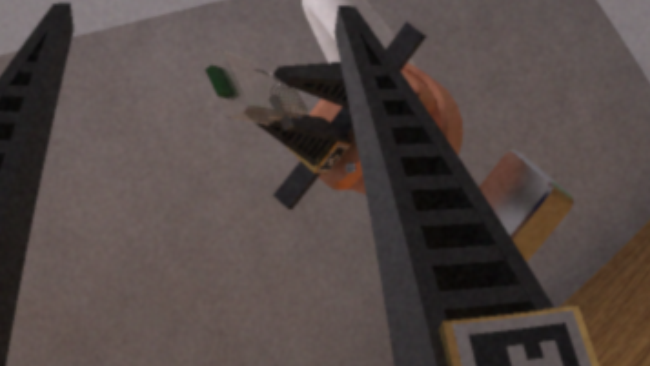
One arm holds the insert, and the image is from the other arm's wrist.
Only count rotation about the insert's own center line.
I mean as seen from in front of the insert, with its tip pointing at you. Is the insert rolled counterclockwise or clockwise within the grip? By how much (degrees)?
20.5° clockwise
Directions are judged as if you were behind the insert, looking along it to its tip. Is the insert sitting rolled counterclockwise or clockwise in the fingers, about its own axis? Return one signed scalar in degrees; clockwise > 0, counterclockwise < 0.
-20.5
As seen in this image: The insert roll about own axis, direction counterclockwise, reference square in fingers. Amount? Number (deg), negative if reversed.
-20.5
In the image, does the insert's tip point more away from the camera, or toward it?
toward
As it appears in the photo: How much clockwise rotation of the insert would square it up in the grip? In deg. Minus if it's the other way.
-20.5
